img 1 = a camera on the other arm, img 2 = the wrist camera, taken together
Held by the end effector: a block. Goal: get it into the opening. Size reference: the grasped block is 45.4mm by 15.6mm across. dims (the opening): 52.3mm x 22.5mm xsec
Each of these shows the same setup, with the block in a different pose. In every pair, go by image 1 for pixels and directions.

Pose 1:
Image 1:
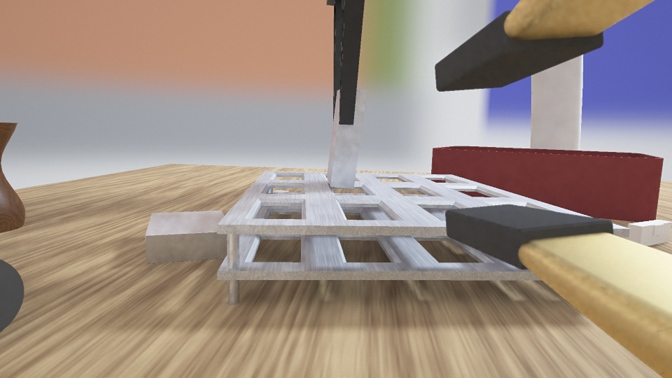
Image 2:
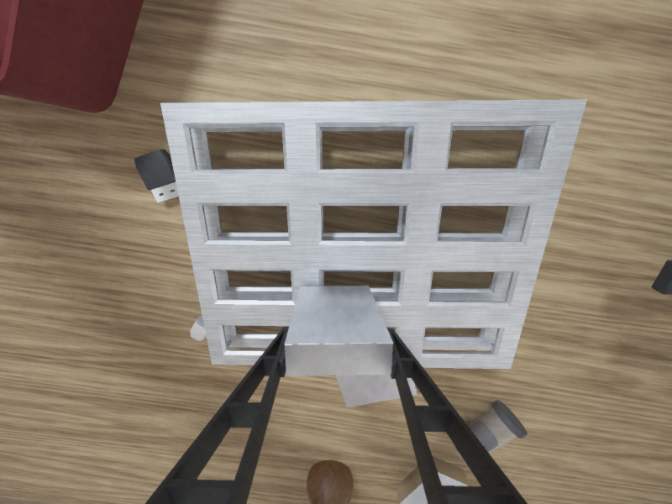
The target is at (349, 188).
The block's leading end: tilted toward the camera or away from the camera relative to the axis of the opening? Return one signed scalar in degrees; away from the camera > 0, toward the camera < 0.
2

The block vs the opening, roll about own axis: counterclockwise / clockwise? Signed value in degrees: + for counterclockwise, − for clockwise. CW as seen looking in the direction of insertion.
0

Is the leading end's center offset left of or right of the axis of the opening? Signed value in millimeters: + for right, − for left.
-7.4

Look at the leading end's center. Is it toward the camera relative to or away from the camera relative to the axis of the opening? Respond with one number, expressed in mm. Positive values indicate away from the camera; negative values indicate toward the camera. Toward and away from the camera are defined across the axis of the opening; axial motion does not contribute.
17.2

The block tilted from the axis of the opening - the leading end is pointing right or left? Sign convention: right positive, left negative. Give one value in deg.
-6

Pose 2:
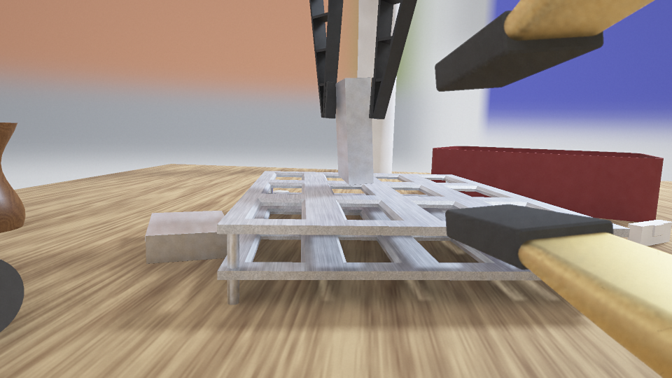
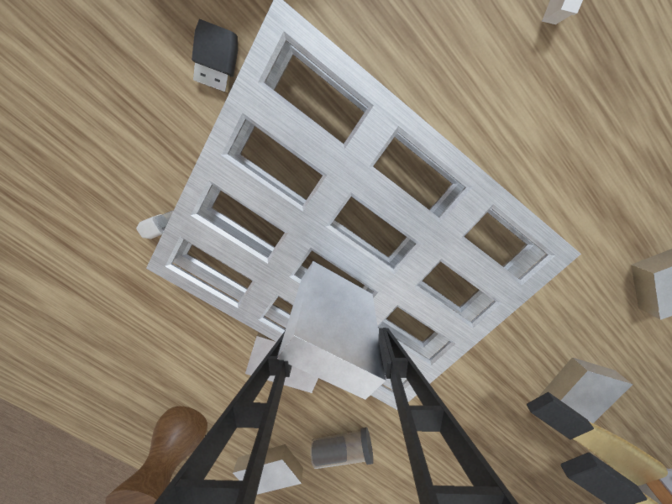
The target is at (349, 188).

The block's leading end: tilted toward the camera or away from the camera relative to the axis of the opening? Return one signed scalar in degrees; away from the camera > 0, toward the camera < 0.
2

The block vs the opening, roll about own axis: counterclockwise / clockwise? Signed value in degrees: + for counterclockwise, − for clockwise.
4

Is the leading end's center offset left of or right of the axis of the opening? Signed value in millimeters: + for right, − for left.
3.1

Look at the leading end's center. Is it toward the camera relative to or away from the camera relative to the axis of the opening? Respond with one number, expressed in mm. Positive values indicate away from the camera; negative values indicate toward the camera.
-0.1

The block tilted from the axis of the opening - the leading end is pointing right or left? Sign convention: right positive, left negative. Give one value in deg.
4
